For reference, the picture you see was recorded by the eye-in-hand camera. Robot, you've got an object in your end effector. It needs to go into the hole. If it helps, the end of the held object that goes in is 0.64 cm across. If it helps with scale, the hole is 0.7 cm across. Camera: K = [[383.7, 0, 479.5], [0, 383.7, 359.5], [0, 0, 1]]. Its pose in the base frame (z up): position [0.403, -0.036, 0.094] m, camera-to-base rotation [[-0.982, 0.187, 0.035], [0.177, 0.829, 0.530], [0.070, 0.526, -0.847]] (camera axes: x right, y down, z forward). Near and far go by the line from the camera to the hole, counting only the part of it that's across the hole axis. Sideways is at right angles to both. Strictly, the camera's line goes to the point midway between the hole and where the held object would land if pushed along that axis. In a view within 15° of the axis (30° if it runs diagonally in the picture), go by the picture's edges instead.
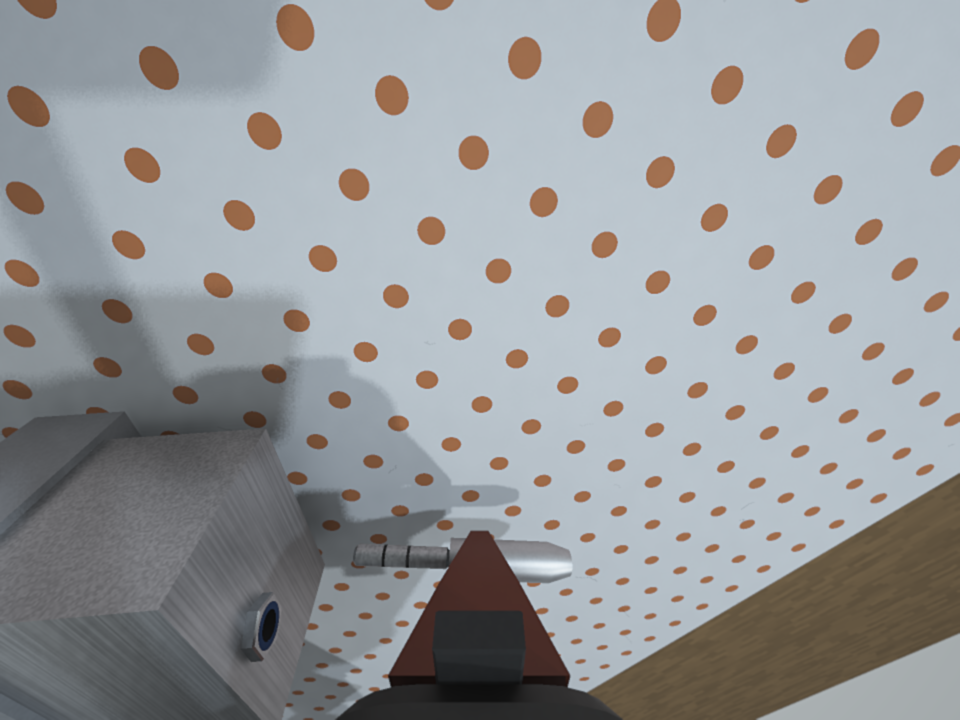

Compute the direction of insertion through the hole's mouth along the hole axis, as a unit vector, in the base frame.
[0.99, -0.15, 0.00]
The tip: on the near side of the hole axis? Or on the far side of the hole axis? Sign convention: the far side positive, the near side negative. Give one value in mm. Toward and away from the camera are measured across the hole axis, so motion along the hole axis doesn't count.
+19
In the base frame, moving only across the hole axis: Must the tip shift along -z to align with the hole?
no
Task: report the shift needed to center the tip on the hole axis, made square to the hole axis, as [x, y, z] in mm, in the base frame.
[-1.3, -9.0, 22.9]
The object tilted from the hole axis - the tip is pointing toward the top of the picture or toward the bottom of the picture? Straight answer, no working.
up
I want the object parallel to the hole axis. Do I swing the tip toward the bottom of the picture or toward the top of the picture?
down
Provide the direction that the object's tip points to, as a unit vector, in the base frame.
[0.97, -0.24, -0.07]
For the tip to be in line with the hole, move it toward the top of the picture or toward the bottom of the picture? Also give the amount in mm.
16 mm down
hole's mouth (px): (269,625)
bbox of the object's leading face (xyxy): [352, 546, 357, 562]
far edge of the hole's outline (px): (275,623)
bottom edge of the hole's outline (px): (266,642)
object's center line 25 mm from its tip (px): (433,557)
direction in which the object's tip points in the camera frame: [-1.00, -0.06, -0.04]
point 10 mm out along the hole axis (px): (309,621)
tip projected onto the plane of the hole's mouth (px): (307,558)
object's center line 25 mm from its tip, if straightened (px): (433,547)
